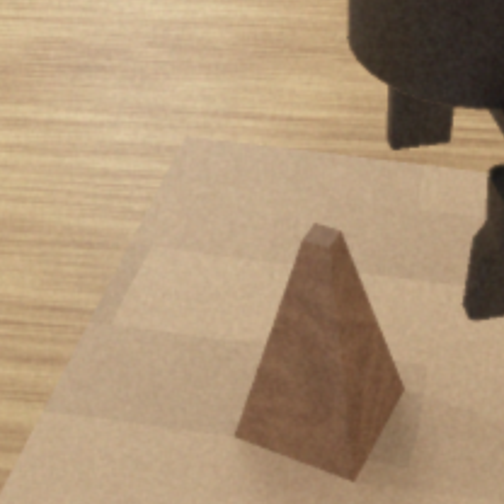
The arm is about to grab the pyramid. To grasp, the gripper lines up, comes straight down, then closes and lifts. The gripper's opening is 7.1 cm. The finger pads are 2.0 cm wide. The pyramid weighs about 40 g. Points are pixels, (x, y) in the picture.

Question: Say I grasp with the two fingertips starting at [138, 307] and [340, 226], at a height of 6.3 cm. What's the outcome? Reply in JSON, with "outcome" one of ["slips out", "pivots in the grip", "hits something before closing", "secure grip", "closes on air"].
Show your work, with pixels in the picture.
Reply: Way in: clear.
The fingers overlap it by 1.0 cm from their tips.
They meet a corner or a slope.
That's too steep for friction to hold.
Answer: {"outcome": "slips out"}
